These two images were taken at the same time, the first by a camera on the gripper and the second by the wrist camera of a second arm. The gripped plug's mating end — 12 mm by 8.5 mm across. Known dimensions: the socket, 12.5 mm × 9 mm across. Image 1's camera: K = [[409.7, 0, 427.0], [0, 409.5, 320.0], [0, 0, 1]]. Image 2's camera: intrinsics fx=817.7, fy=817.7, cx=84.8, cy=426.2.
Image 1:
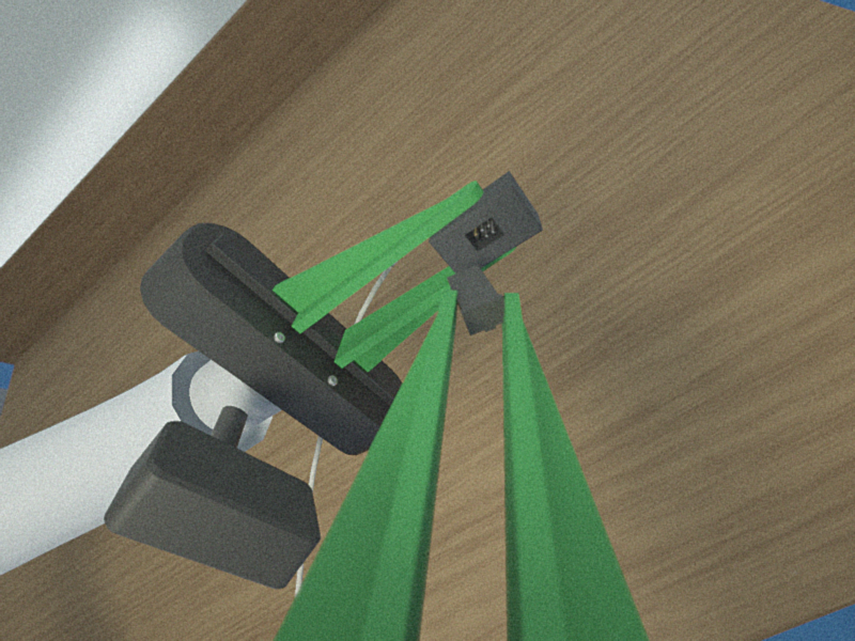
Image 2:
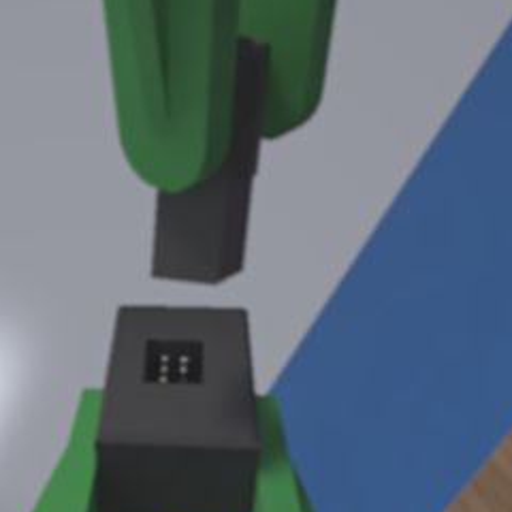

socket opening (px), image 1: (484,234)
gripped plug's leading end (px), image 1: (465,280)
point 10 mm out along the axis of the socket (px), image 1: (485,247)
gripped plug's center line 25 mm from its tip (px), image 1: (484,313)
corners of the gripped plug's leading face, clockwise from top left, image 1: (446,277), (477,264), (484,284), (453,296)
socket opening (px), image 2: (174,361)
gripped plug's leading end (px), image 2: (198,275)
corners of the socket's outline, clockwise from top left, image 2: (146,339), (204,340), (204,384), (141,382)
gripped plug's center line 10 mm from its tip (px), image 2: (205,193)
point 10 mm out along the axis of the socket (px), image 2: (176,301)
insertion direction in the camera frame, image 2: [0.03, 0.81, 0.59]
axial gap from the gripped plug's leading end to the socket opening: 19 mm
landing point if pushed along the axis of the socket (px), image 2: (191,401)
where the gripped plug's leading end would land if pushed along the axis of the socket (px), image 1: (465,254)
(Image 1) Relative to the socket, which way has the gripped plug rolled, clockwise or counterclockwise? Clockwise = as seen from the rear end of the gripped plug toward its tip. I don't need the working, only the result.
clockwise
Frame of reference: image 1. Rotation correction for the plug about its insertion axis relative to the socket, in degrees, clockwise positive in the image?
-19
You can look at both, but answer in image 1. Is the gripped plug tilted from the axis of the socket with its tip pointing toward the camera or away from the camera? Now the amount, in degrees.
away, 7 degrees
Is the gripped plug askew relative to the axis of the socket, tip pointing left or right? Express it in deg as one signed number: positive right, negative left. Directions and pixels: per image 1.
-15
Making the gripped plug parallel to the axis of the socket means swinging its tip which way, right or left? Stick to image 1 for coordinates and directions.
right
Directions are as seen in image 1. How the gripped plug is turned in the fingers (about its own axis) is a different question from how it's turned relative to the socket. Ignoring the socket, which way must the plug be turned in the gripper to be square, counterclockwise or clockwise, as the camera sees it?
It must be turned clockwise in the gripper.
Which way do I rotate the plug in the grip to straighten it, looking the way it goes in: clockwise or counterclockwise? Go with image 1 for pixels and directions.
clockwise
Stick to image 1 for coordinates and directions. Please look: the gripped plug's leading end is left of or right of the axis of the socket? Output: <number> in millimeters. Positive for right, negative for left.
-7
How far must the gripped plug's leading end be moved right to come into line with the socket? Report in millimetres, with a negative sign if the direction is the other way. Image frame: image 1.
+7
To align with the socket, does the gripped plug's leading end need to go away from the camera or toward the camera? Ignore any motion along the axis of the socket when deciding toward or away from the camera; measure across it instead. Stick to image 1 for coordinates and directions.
toward
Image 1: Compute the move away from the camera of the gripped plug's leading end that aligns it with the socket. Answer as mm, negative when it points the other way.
-8
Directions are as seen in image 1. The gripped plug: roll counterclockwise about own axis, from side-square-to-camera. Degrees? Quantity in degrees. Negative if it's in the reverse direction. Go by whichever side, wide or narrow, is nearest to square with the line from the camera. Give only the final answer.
-9
